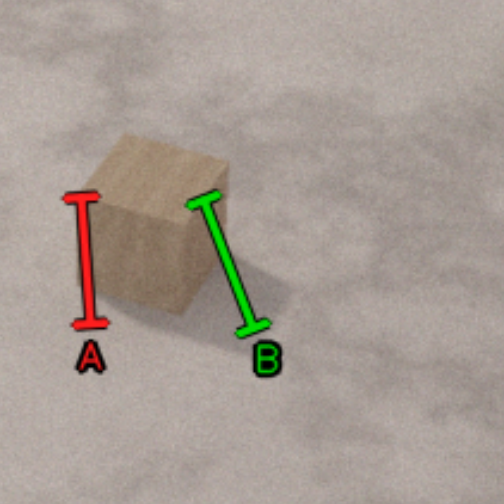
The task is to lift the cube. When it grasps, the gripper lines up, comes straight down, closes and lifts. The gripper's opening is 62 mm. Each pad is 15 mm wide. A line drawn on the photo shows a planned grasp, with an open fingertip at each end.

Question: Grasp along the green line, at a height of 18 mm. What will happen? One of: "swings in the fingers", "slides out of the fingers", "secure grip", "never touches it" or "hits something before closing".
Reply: hits something before closing
